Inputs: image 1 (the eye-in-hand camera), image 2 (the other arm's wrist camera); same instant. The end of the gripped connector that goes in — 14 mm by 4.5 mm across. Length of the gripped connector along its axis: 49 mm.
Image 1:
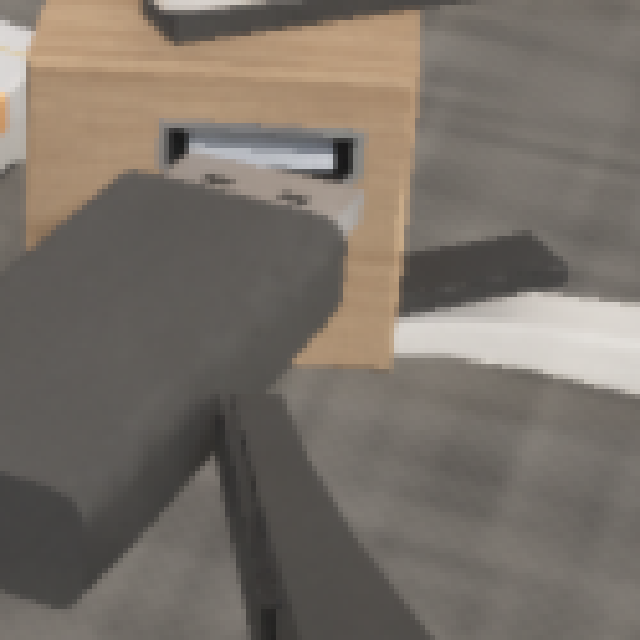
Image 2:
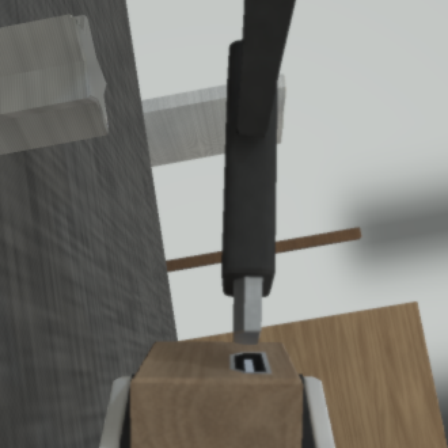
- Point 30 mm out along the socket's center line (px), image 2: (251, 181)
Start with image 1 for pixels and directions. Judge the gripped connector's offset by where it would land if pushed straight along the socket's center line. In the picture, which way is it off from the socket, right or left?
right
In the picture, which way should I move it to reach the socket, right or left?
left
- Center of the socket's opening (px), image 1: (259, 162)
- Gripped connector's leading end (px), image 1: (275, 195)
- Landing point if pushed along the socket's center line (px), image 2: (245, 364)
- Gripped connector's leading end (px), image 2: (246, 338)
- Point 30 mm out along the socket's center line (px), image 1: (231, 357)
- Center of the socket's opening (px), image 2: (249, 362)
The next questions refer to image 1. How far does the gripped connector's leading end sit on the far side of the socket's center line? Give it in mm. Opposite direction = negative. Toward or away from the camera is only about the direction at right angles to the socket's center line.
0.5
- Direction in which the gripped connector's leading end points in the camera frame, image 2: [-0.03, 0.98, -0.20]
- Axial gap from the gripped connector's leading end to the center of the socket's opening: 4.3 mm
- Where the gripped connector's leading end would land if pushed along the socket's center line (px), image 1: (278, 170)
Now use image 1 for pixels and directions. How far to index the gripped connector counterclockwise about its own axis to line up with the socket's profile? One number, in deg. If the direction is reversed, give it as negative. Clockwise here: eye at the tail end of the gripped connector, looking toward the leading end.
1
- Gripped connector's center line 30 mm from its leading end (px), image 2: (249, 170)
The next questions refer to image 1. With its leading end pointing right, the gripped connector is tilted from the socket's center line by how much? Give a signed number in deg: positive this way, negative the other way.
20
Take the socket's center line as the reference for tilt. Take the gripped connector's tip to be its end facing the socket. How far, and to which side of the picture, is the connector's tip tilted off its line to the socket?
20° to the right
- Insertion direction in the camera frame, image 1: [0.16, -0.51, 0.84]
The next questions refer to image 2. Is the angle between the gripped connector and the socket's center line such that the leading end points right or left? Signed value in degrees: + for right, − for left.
0
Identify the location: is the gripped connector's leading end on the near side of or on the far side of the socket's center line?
Near side
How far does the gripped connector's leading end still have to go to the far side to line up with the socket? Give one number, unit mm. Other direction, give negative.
1.5
